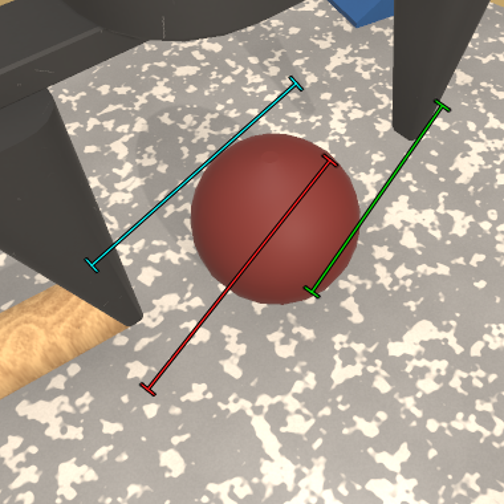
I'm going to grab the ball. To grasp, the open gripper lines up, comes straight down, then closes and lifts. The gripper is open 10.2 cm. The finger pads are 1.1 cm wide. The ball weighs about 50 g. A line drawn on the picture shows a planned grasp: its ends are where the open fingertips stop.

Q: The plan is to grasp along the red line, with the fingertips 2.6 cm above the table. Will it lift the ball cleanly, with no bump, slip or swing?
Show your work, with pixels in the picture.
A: Open fingertips: (147, 389) and (330, 160)
Way in: clear.
The fingers overlap it by 2.8 cm from their tips.
Width at the pads: 5.4 cm
Once gripped, the pads press on it head-on.
Weight: about 50 g
Center of mass: (276, 220), 0.1 cm horizontally from the middle of where it's gripped
The pads can hold that.
Answer: Yes
